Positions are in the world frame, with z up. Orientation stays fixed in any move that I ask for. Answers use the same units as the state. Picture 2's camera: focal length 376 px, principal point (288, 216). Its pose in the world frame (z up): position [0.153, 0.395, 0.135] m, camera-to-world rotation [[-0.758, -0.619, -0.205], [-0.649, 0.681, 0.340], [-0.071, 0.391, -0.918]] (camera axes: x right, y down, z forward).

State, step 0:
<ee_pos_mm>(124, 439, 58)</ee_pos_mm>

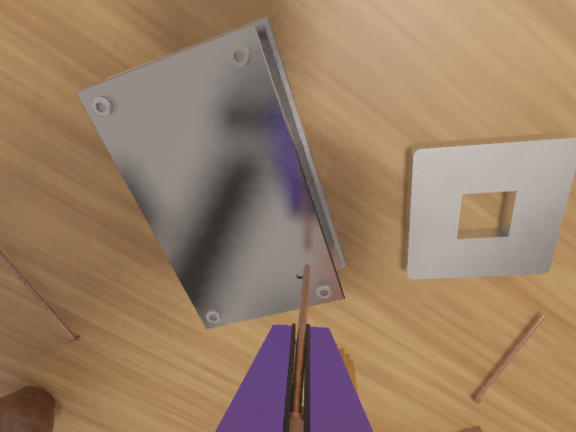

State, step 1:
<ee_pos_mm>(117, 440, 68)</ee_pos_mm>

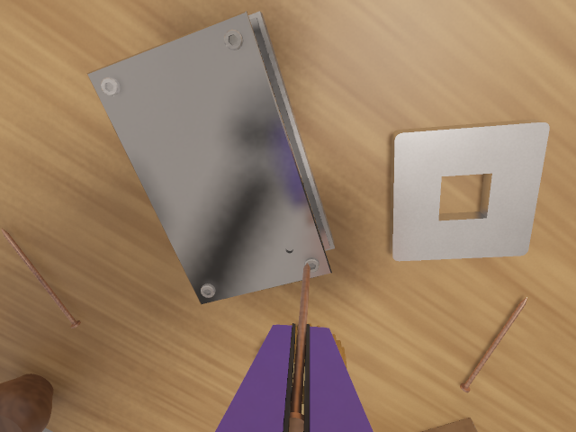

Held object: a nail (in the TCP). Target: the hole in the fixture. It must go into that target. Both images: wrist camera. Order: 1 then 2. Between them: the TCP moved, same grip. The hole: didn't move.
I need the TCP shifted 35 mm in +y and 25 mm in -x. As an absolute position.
(92, 475, 68)
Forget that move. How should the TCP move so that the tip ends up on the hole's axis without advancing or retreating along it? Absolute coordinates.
(120, 446, 68)
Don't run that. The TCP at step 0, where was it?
(124, 439, 58)
